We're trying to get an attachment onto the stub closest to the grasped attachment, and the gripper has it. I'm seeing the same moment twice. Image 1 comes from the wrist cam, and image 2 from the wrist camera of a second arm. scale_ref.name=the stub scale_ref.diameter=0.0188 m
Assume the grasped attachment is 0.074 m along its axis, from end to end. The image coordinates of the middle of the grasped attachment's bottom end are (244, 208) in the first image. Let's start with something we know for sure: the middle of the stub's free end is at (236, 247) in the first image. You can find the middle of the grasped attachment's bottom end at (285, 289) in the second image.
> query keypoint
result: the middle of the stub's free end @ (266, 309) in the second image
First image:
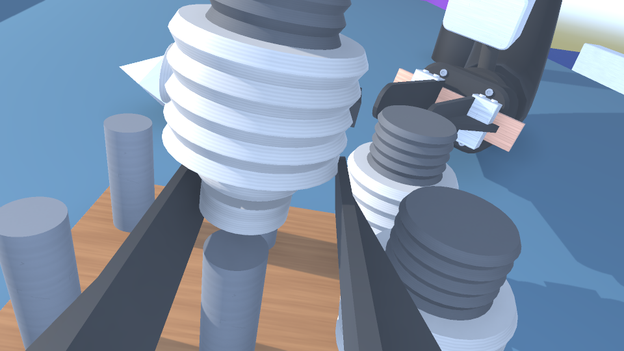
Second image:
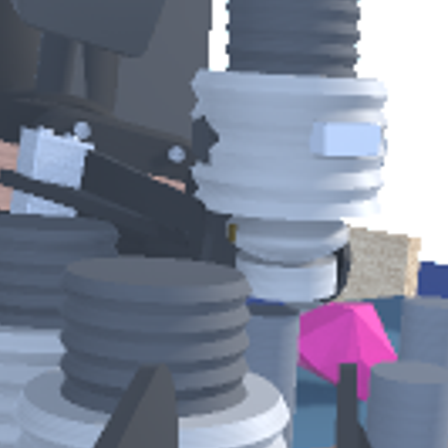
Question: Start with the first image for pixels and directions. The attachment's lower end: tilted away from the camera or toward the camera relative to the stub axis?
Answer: toward

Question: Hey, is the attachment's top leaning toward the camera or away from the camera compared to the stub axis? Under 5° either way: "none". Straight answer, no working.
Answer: none

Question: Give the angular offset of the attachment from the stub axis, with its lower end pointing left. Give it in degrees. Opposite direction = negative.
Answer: 3

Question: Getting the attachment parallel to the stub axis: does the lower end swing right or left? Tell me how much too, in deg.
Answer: 3° right

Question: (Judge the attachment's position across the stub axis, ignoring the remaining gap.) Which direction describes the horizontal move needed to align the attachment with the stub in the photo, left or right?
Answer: Left

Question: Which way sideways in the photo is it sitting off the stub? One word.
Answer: right

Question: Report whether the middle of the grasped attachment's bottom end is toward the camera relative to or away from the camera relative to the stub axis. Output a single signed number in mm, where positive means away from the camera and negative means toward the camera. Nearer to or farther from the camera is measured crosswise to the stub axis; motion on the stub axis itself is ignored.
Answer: 9.5
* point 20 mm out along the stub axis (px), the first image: (241, 190)
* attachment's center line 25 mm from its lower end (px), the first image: (257, 133)
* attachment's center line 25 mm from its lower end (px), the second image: (288, 192)
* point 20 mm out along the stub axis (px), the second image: (270, 235)
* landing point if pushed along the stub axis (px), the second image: (284, 317)
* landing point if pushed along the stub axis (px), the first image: (242, 227)

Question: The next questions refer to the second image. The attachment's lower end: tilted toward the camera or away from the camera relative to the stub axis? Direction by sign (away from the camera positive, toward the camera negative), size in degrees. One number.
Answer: 3

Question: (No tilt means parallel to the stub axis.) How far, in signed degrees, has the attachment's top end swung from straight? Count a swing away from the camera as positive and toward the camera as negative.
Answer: -3°
